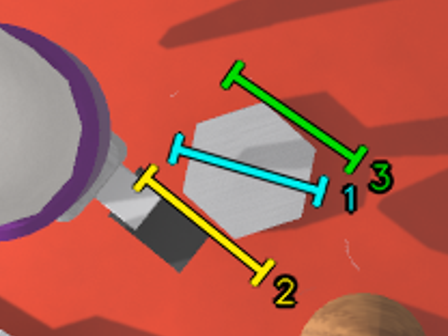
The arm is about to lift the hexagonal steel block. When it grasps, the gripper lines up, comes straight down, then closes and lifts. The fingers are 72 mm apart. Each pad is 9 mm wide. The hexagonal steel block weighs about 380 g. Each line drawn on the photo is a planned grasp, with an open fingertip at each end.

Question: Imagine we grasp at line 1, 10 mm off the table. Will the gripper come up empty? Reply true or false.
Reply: false
